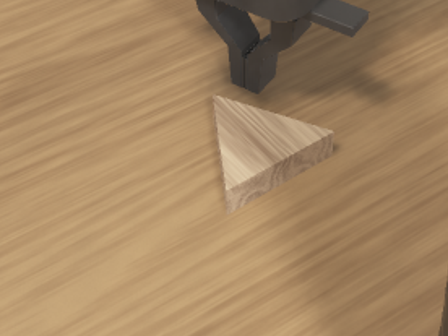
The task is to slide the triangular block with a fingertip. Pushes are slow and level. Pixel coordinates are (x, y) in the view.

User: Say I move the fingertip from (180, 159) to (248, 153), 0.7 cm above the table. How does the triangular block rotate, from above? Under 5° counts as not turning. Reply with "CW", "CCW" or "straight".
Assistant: straight
